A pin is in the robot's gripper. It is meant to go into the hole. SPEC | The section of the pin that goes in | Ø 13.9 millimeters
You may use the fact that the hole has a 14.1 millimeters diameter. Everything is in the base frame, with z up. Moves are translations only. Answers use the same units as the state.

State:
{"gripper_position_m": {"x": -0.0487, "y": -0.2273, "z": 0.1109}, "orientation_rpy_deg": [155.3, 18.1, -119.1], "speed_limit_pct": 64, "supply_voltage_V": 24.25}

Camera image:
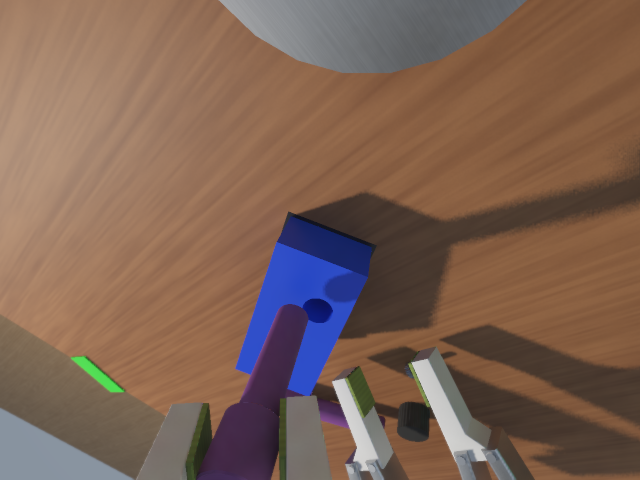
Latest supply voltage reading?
24.25 V
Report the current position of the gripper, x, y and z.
{"x": -0.0487, "y": -0.2273, "z": 0.1109}
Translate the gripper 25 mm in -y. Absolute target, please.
{"x": -0.0487, "y": -0.2523, "z": 0.1109}
